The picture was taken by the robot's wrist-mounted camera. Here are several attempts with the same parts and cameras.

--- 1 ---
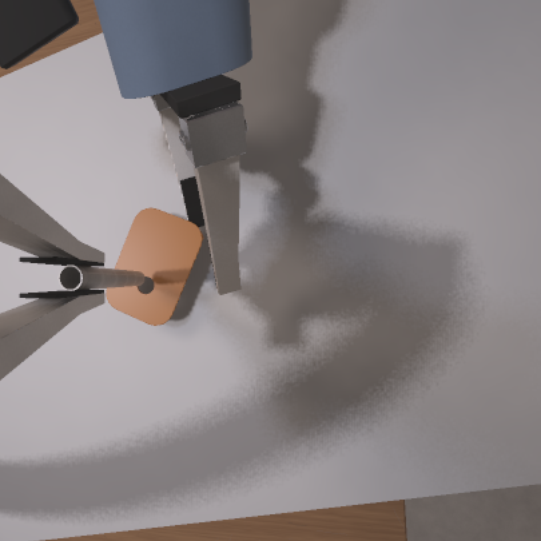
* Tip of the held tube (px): [137, 278]
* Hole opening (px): [145, 285]

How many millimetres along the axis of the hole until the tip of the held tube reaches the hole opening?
Can't tell exactly when looking along the axis: probably 8 to 34 mm. A side view would settle it.

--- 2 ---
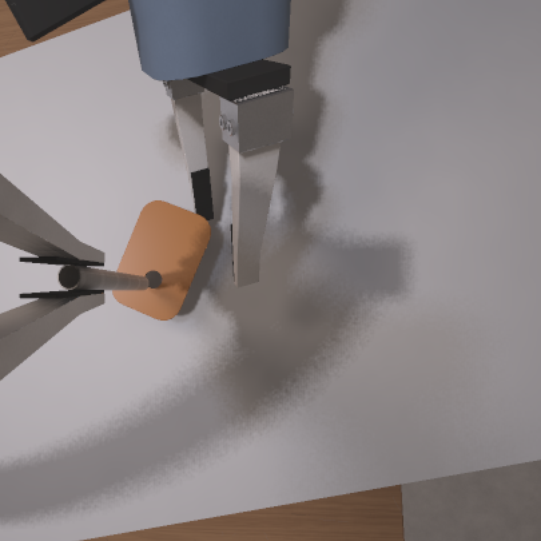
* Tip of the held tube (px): [142, 283]
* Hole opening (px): [153, 279]

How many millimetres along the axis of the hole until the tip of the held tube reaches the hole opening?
Can't tell exactly when looking along the axis: probably 4 to 29 mm. A side view would settle it.

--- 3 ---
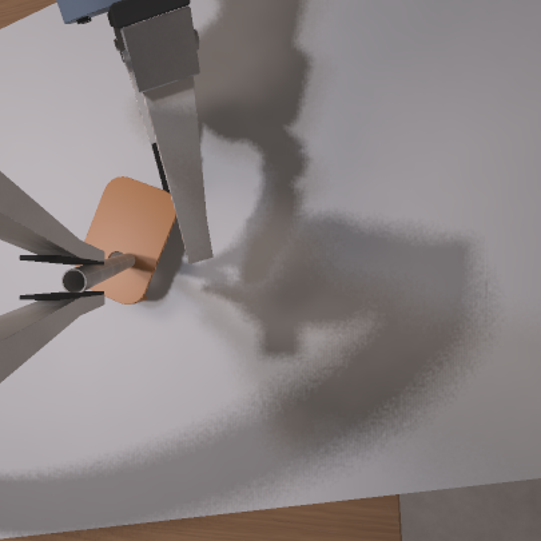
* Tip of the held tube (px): [128, 260]
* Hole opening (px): [116, 260]

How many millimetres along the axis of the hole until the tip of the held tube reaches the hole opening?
Can't tell exactly from this far: probably 0 to 11 mm. A closer look would help.

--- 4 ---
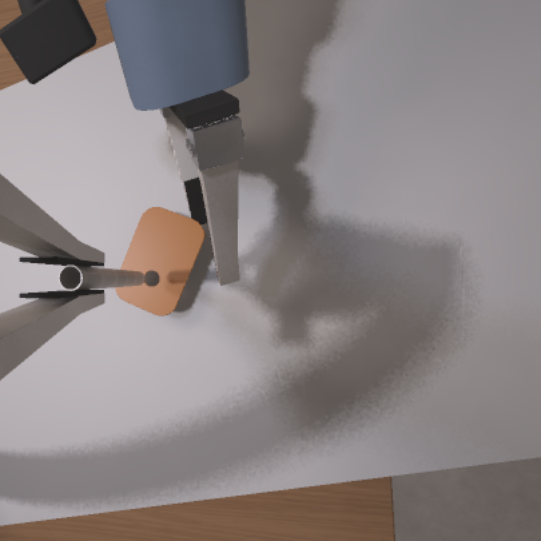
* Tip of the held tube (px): [137, 278]
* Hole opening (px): [151, 278]

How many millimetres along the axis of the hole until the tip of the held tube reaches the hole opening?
Can't tell exactly when looking along the axis: probably 27 to 54 mm. A side view would settle it.

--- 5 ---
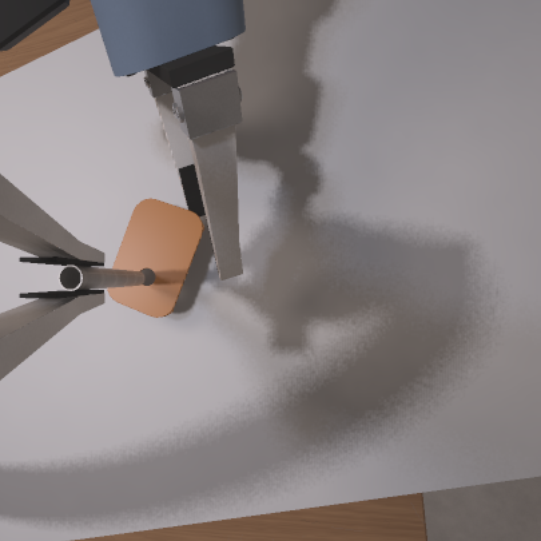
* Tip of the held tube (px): [137, 278]
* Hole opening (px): [146, 276]

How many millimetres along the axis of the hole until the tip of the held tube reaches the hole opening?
Can't tell exactly when looking along the axis: probably 5 to 30 mm. A side view would settle it.

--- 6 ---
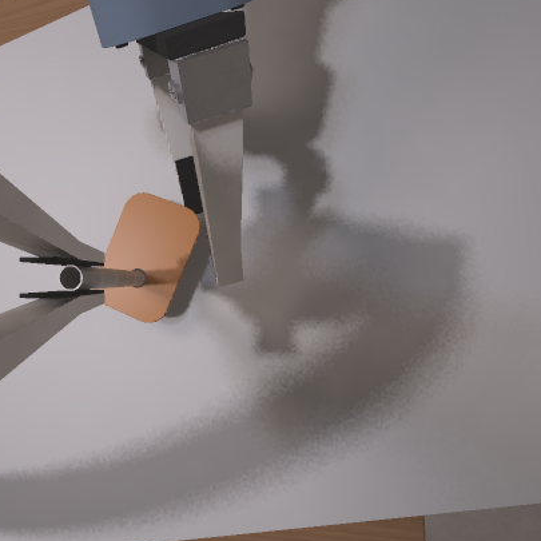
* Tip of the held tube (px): [137, 278]
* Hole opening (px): [137, 278]

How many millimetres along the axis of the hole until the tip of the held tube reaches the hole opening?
Can't tell exactly when looking along the axis: probably 0 to 9 mm. A side view would settle it.

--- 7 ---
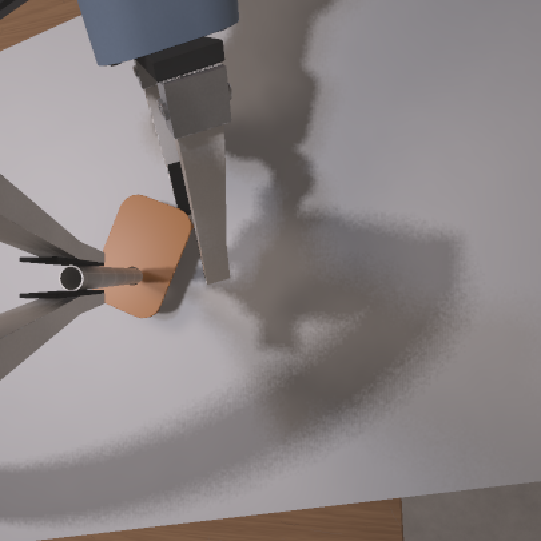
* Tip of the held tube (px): [135, 276]
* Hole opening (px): [132, 276]

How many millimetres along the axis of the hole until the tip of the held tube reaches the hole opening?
Can't tell exactly from this far: probably 0 to 21 mm. A closer look would help.

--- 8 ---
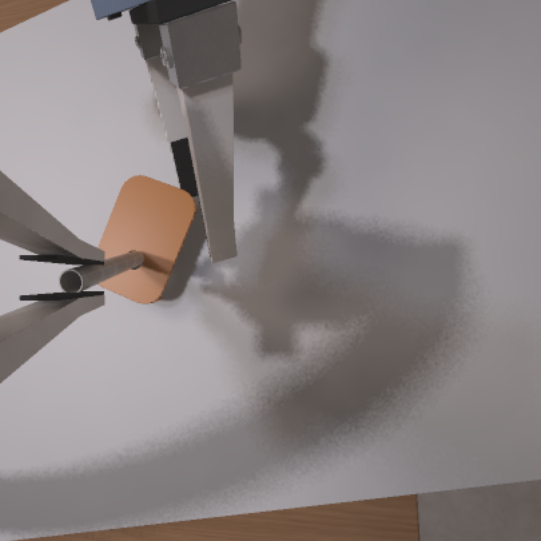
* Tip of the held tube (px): [137, 258]
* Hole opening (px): [133, 260]

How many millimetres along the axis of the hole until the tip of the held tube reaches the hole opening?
Can't tell exactly from this far: probably 0 to 12 mm. A closer look would help.
